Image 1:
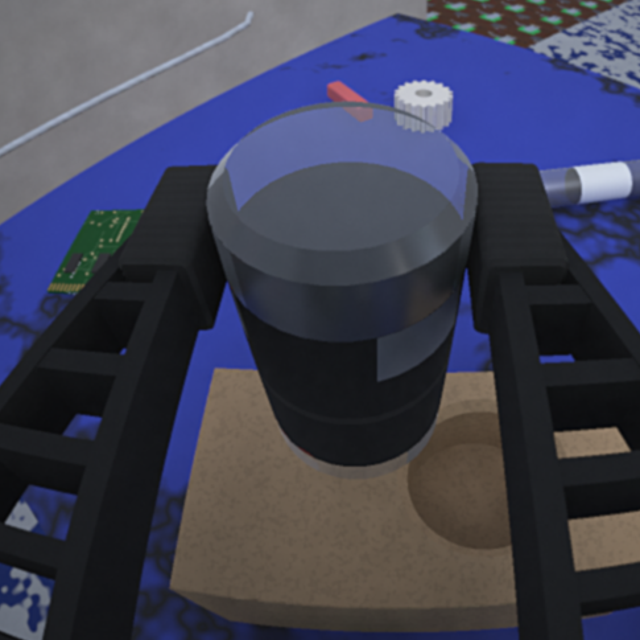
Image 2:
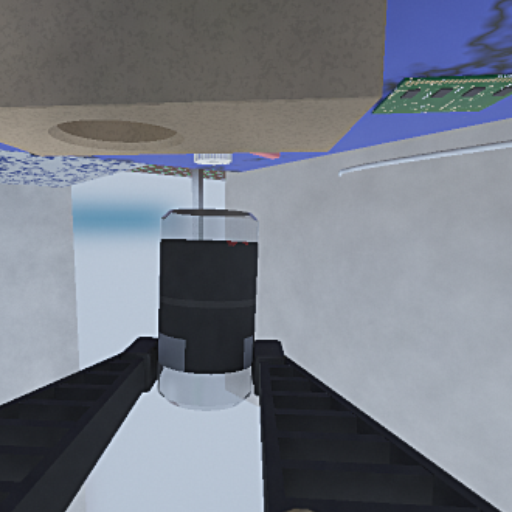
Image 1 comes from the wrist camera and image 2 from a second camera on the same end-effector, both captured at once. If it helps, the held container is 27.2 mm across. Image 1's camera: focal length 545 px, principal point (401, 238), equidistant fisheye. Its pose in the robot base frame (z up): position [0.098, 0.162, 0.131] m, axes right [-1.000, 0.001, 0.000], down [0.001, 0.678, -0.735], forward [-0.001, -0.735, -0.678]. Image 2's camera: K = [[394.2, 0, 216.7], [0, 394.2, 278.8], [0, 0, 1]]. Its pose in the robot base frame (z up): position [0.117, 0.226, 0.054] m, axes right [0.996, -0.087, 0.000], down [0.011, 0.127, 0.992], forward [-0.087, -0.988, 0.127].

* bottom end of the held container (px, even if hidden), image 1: (357, 408)
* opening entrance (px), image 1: (485, 473)
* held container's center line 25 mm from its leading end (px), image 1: (350, 324)
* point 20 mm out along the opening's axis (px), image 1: (500, 427)
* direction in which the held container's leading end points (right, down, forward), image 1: [-0.03, 0.70, 0.72]
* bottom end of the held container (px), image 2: (210, 213)
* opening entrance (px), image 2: (119, 137)
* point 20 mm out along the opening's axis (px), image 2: (121, 213)
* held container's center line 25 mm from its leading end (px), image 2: (207, 302)
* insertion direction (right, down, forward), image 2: [0.00, -0.99, -0.13]
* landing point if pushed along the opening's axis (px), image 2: (210, 139)
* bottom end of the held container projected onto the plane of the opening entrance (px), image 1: (363, 456)

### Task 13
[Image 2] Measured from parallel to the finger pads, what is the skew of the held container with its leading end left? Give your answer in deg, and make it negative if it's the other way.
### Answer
-2

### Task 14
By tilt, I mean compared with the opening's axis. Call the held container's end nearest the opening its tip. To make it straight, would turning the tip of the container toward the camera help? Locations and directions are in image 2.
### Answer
Yes

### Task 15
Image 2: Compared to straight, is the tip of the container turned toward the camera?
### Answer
No

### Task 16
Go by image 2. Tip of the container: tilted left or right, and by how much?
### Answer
Right by 2°

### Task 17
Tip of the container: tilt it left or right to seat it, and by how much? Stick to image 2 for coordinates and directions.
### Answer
Left by 2°

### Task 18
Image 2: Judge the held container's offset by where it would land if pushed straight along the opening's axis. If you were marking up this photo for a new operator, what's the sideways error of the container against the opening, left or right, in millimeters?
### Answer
Right, 24.3 mm

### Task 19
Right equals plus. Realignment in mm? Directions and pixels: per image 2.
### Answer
-24.3 mm
